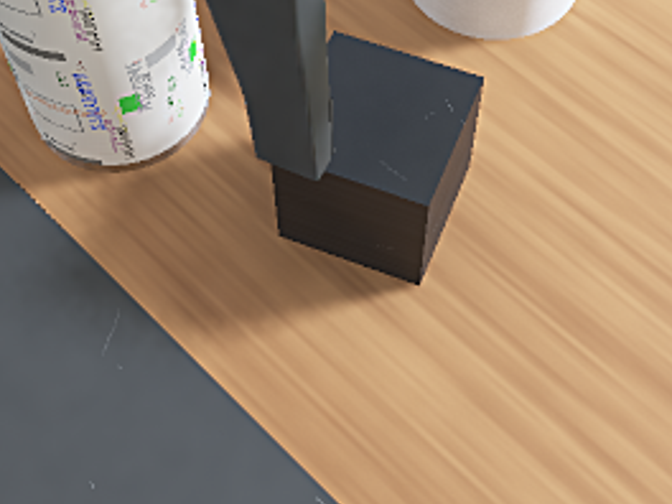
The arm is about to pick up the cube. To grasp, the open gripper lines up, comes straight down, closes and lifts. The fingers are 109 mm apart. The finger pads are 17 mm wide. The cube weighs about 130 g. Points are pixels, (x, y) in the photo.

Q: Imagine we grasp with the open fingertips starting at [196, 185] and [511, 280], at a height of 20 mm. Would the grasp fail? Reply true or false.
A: false
